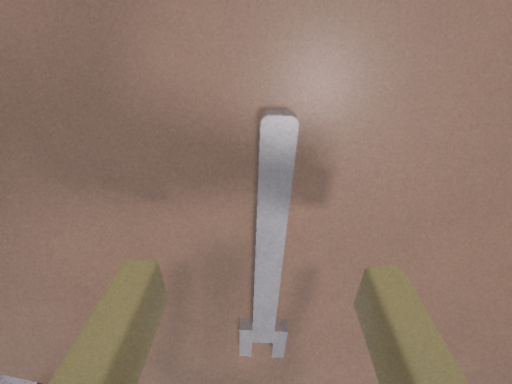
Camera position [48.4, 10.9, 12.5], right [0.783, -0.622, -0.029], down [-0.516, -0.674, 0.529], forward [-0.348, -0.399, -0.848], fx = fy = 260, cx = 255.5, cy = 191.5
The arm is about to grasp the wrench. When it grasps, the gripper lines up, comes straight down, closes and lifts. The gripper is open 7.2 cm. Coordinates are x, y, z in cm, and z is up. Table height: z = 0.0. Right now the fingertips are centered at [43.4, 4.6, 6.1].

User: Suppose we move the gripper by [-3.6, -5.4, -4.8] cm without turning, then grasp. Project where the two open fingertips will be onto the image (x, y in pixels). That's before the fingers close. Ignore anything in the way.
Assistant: [214, 285] and [323, 288]

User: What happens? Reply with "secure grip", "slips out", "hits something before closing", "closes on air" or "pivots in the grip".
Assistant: closes on air
